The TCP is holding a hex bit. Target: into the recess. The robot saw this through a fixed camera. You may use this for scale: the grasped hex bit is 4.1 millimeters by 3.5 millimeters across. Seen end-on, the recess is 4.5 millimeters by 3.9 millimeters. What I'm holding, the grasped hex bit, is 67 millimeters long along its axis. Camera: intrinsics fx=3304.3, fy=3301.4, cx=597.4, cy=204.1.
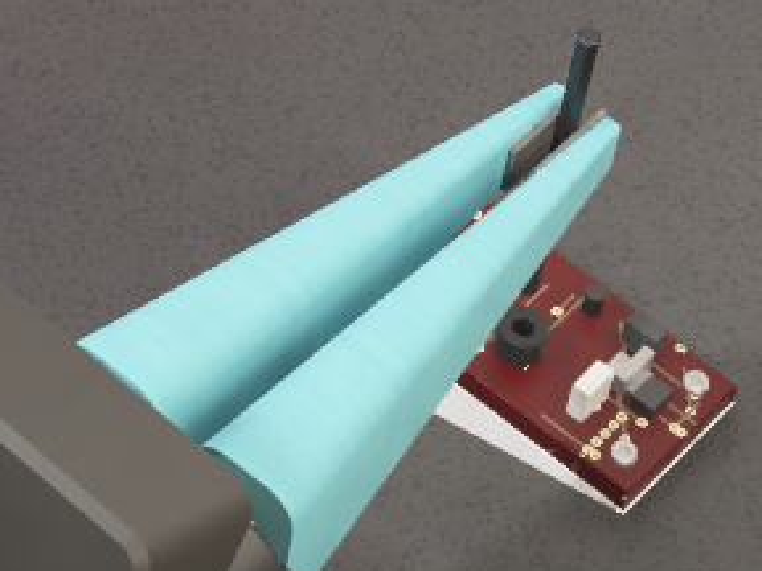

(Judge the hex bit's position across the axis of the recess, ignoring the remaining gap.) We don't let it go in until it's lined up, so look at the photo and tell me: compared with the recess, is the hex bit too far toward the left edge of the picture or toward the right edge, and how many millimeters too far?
Toward the left edge, 1.0 mm
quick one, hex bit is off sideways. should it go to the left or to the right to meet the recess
to the right
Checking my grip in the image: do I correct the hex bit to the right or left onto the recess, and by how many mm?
Right, 1.0 mm
